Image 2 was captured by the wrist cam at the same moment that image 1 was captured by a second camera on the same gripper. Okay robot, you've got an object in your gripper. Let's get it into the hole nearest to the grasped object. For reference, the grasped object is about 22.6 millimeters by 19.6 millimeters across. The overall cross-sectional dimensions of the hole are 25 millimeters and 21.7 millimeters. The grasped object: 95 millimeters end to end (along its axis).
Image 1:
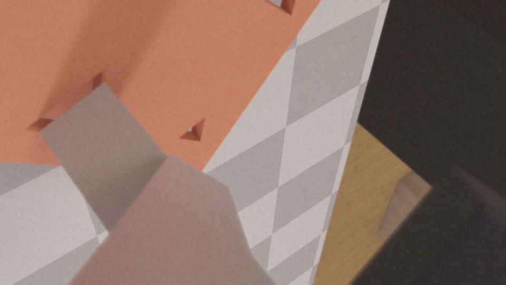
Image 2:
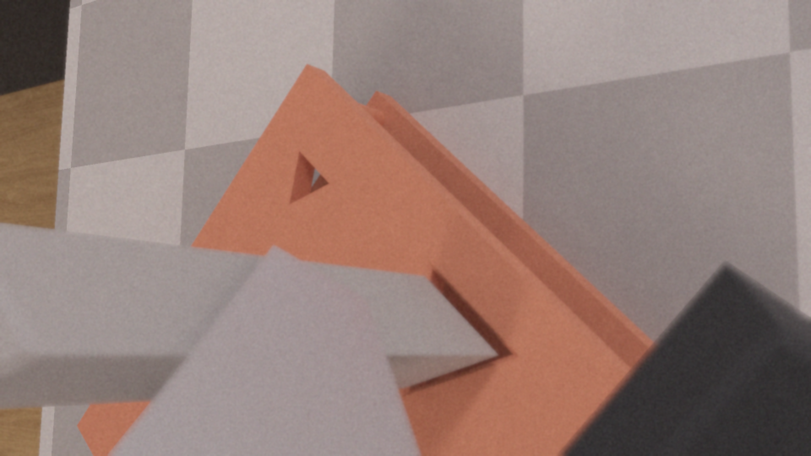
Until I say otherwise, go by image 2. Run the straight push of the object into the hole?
Yes. It's lined up and straight, so push it straight in.
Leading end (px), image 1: (81, 116)
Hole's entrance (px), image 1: (79, 113)
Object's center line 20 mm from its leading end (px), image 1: (115, 160)
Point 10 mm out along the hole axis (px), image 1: (95, 134)
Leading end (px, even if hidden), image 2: (443, 339)
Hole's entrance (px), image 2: (447, 337)
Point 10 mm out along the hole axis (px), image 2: (418, 336)
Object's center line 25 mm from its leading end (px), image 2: (364, 337)
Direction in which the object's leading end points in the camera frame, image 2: [0.58, 0.11, 0.81]
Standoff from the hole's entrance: 0.18 cm
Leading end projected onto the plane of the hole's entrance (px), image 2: (448, 339)
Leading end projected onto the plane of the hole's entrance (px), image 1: (78, 112)
